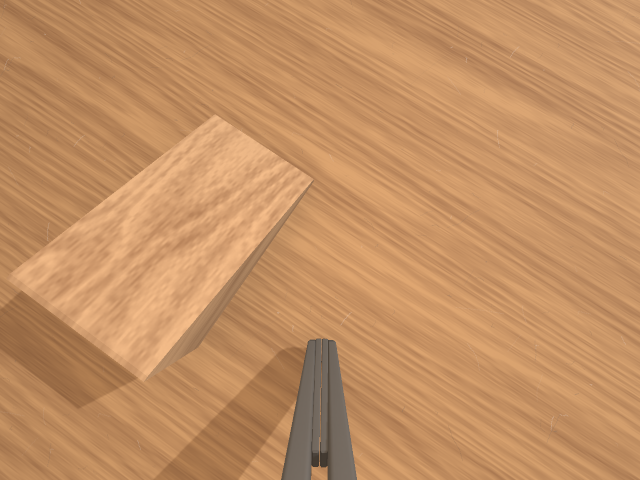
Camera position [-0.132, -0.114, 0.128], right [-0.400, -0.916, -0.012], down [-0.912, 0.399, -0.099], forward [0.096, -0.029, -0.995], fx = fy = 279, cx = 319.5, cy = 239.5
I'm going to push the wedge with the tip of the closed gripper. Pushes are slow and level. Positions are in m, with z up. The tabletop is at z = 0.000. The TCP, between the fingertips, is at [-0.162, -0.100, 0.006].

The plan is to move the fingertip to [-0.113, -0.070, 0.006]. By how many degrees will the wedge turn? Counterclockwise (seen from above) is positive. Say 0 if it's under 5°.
0
